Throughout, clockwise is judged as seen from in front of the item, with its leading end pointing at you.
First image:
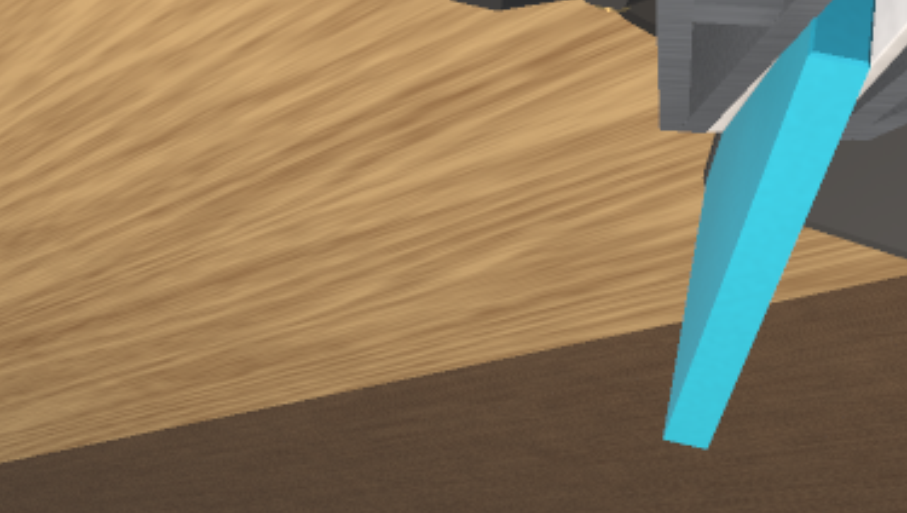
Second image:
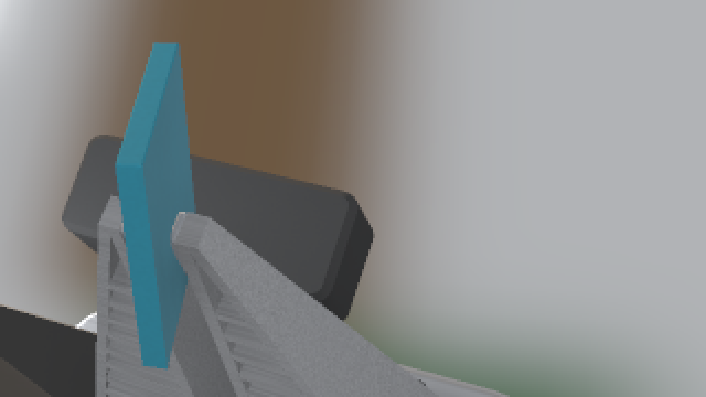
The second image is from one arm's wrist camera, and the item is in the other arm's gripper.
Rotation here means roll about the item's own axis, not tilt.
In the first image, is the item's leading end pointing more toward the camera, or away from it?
away
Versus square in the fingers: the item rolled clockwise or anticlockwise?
anticlockwise
